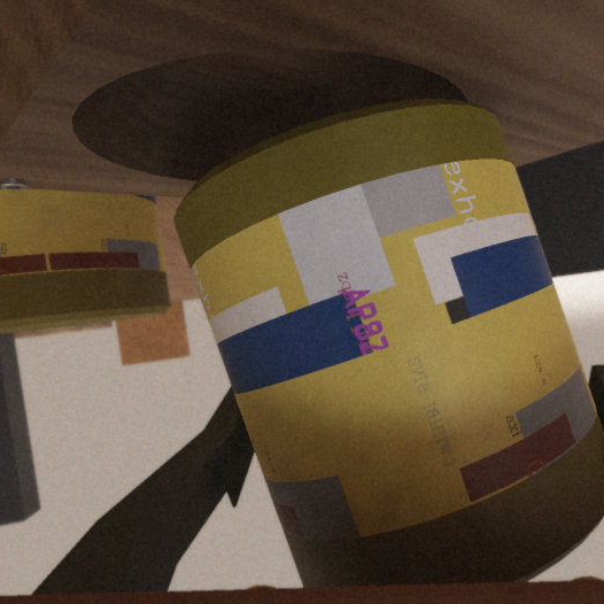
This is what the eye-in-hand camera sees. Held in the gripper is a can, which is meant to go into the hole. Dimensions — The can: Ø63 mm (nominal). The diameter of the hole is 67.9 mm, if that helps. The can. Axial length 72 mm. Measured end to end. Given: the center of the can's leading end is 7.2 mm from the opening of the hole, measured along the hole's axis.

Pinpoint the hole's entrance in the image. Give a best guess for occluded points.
(289, 137)
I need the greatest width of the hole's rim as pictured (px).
395
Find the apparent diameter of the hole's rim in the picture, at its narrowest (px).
134
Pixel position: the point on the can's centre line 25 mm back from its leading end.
(383, 296)
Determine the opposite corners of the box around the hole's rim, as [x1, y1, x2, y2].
[74, 49, 469, 183]
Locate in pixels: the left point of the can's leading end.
(188, 219)
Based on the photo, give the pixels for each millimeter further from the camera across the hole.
1.8
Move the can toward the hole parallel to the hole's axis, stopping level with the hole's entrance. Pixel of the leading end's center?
(336, 137)
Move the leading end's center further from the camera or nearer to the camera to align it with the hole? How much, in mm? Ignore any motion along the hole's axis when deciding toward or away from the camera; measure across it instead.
2 mm nearer
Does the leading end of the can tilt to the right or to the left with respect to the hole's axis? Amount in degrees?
11° left
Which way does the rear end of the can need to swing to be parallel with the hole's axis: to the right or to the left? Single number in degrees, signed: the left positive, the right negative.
11
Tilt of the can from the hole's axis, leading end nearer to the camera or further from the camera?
further
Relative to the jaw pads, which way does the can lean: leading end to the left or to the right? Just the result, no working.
left
